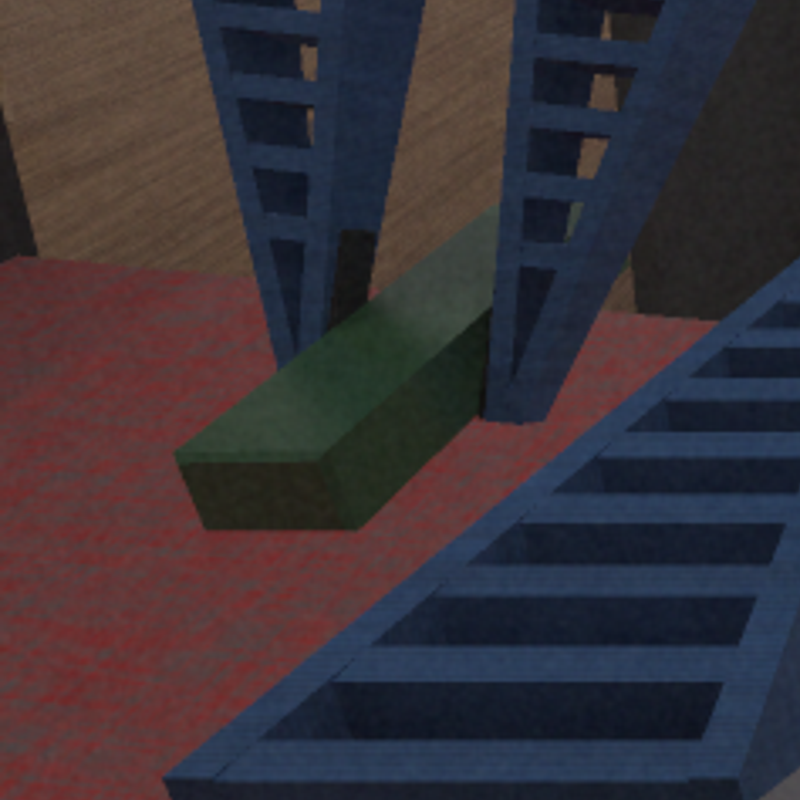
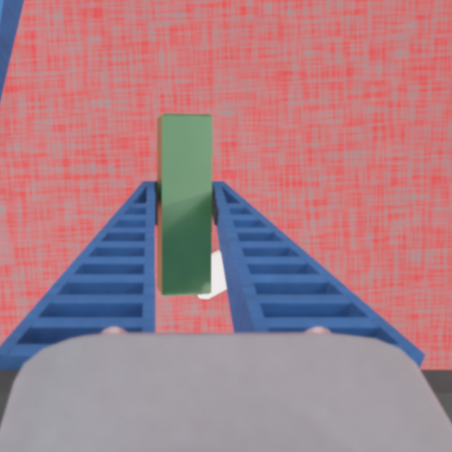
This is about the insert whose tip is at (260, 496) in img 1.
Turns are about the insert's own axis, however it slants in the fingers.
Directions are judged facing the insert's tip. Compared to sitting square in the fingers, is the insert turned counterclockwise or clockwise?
Counterclockwise
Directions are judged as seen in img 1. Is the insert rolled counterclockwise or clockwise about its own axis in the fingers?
Counterclockwise
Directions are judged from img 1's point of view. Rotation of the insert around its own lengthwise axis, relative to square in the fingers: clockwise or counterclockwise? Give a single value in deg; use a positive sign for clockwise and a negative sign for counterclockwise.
-8.9
